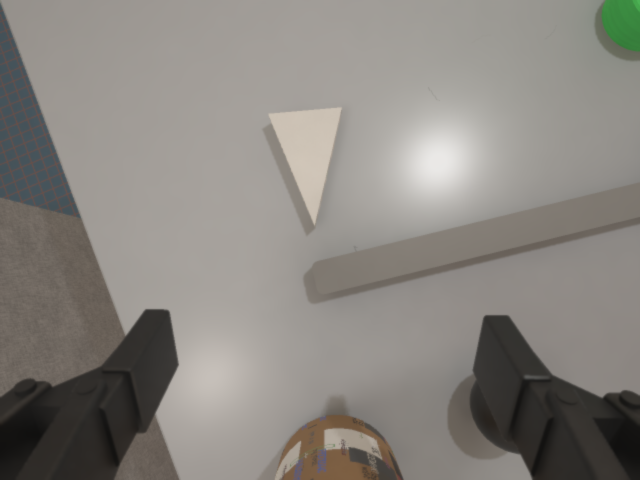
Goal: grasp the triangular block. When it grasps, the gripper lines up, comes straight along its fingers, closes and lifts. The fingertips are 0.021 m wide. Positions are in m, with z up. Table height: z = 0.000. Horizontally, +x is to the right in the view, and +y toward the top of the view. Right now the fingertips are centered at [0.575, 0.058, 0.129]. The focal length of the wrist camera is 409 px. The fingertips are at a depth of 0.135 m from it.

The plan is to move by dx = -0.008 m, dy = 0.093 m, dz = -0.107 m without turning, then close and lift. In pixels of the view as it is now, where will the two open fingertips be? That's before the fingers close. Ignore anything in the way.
[231, 160] and [394, 162]

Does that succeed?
No

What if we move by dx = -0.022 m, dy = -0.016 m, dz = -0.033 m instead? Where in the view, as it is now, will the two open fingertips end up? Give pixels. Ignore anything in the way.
[150, 367] and [395, 372]

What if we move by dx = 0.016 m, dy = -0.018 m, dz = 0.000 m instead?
[222, 395] and [529, 402]

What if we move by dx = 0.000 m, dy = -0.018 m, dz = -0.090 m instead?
[234, 349] and [417, 352]

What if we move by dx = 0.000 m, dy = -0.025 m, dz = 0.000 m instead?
[172, 417] and [480, 424]

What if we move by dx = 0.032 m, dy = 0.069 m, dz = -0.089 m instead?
[293, 192] and [471, 195]

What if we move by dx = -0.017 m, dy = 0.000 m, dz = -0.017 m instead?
[145, 332] and [413, 336]

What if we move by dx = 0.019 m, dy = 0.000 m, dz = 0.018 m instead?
[217, 347] and [566, 353]

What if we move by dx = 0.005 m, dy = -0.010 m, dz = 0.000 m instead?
[188, 369] and [492, 375]
